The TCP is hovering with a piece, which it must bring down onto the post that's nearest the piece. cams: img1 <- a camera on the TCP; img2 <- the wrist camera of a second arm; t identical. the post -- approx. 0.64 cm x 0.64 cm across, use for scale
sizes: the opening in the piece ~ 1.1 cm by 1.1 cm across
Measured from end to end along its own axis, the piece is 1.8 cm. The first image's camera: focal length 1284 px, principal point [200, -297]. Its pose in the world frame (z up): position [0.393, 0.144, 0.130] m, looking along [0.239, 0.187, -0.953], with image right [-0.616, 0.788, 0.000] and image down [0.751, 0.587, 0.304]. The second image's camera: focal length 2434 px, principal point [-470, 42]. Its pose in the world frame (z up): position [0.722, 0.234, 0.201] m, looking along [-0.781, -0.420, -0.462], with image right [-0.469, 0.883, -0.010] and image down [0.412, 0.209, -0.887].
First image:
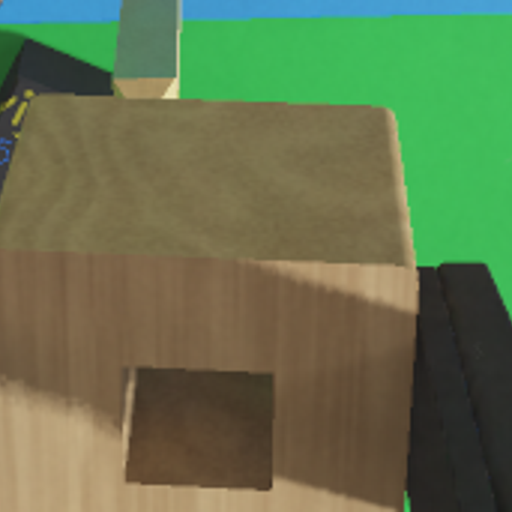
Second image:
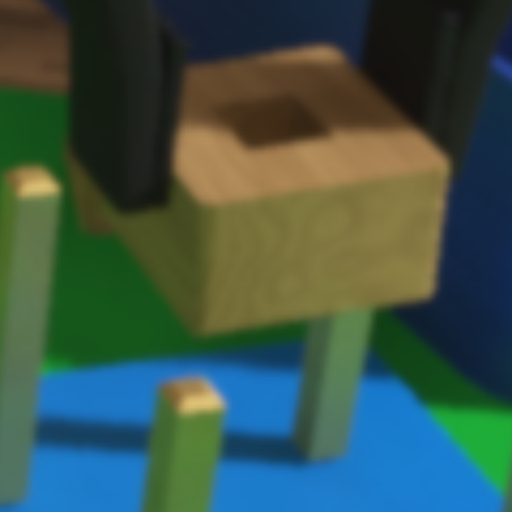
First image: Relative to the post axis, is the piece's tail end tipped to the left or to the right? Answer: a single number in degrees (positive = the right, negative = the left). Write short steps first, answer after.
Leading end at [210, 249]
10 mm back along its center line: [203, 339]
If it were straight, that would be at [211, 339]
The difference has a component of 7.5 px to the left
At about 12.67 px/mm, that's 7.5 / 12.67 = 0.6 mm
Its tail end leans asin(0.6 / 10) = 3° that way, so its leading end points to the right
Final answer: -3
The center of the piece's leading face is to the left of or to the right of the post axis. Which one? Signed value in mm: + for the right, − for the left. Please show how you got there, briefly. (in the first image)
Leading end at [210, 249], post at [144, 113]
Gap along the axis ≈ 19.7 mm
Pushed straight on, it lands at [208, 111]
Its miss has a component of 63.9 px to the right
Scale that way ≈ 9.9 px/mm
Offset = 63.9 / 9.9 = 6.5 mm
Final answer: 6.5
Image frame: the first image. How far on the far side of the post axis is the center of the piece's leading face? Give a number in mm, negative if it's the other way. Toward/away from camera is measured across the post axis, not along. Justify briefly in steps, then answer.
The first image: leading end at [210, 249], post at [144, 113]
The second image: leading end at [259, 249], post at [192, 387]
Let g be the gap along the axis, d the offset away from the first image's camera, and s the offset to the right in the first image
s ≈ 6.5 mm
In the first image it looks 10.9 mm out along the axis: 0.58 g + 0.81 d - 0.03 s = 10.9
In the second image it looks 18.1 mm out along the axis: 0.83 g - 0.51 d + 0.25 s = 18.1
Solving: g = 19.6 mm, d = -0.4 mm
Final answer: -0.4
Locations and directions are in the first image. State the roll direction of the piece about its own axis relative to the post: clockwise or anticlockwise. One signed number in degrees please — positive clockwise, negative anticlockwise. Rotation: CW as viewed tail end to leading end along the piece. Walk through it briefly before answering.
Across its leading end, its midline runs from [35, 242] to [388, 256]
Matched to the post, that would run from [35, 245] to [388, 253]
So it's rolled about 1° clockwise
Final answer: 1
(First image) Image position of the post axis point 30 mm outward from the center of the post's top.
[129, 344]
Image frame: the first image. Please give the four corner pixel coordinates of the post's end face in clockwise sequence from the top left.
[124, 96], [163, 95], [165, 129], [126, 130]
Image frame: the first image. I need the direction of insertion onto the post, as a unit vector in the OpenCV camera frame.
[0.00, -0.30, 0.95]
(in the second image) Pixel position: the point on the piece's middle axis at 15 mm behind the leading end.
[268, 146]
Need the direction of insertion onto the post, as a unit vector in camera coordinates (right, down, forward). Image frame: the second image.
[0.01, 0.89, 0.46]
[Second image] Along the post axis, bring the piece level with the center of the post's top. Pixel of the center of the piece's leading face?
[239, 380]
